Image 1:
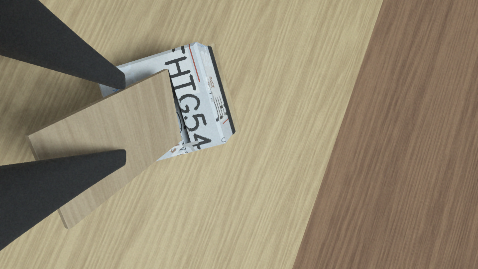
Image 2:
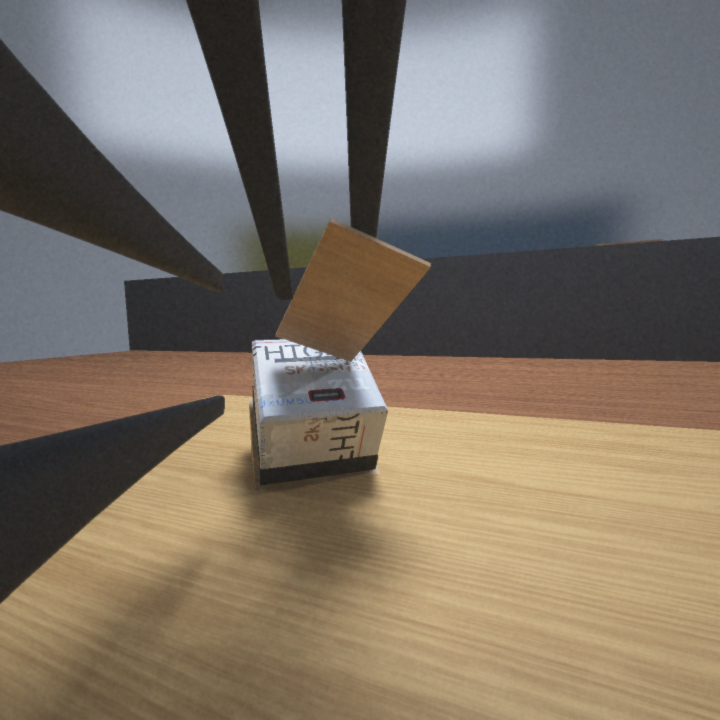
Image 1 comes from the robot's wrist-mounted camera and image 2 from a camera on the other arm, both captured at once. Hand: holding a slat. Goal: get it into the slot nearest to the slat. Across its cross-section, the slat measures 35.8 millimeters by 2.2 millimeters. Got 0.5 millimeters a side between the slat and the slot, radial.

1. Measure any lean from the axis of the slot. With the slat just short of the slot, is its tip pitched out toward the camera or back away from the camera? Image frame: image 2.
Back away from the camera
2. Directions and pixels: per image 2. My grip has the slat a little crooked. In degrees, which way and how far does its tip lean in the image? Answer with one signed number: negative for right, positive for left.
16°
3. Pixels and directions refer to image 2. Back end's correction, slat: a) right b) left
b
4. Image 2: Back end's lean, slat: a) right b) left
a
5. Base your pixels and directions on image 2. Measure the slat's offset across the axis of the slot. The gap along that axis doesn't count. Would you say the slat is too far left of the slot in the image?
Yes
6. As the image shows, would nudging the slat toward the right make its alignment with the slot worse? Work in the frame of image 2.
No
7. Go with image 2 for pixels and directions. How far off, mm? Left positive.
1 mm
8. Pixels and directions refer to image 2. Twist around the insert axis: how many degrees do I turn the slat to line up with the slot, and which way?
15°, counterclockwise
